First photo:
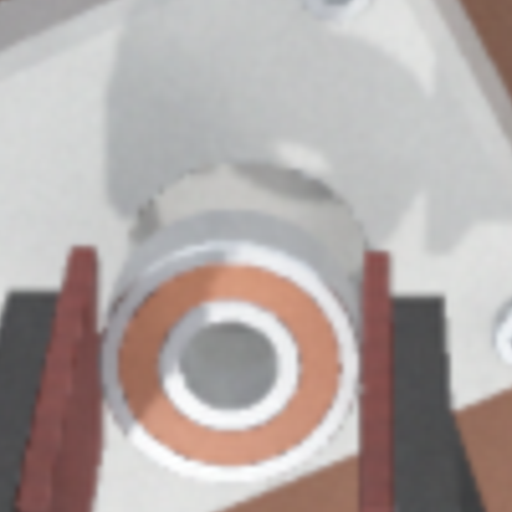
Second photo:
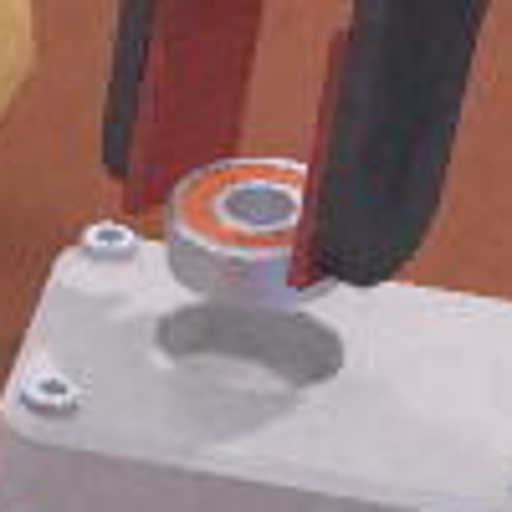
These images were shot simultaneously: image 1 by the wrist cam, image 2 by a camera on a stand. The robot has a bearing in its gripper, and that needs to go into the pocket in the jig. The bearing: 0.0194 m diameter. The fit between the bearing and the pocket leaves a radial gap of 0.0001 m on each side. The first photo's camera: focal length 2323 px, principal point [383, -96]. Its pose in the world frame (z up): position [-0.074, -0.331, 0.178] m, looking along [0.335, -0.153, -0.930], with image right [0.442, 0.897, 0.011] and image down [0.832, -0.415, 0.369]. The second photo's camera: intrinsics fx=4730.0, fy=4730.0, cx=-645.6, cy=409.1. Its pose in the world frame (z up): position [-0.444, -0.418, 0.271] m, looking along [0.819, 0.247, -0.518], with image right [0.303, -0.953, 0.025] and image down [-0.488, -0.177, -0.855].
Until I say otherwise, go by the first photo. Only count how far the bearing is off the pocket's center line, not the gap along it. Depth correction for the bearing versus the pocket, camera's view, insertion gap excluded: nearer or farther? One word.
farther
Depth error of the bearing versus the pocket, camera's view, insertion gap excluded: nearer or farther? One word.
nearer
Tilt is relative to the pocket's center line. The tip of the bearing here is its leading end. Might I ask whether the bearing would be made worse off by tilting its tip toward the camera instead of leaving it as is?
No
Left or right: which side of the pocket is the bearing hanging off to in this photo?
left
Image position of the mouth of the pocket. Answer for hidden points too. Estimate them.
[247, 272]
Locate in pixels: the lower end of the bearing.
[233, 327]
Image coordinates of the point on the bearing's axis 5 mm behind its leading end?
[230, 356]
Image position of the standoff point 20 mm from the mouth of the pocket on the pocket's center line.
[235, 413]
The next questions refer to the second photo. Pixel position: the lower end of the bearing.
[257, 257]
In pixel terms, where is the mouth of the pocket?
[251, 342]
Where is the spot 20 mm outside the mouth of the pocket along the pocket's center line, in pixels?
[274, 180]
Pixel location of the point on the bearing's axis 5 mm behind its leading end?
[259, 218]
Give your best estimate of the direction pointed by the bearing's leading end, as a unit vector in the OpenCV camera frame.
[0.07, 0.81, 0.58]
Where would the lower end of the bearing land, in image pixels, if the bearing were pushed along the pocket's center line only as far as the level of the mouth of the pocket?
[244, 350]
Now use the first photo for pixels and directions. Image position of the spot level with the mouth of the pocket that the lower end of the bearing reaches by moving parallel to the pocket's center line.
[240, 250]
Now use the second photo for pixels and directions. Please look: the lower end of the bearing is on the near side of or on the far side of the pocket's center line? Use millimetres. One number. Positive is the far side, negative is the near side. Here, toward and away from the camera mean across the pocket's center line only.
-2.0
